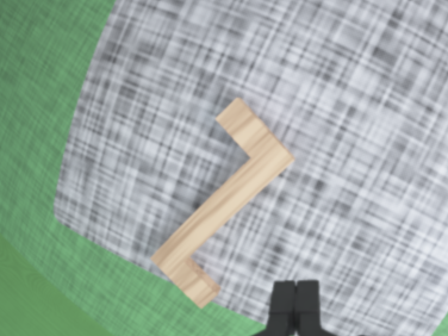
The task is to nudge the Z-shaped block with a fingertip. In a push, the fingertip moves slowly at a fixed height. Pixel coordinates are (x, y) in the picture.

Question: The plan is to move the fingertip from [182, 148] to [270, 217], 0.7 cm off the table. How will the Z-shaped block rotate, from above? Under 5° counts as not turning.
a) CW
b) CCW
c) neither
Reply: a
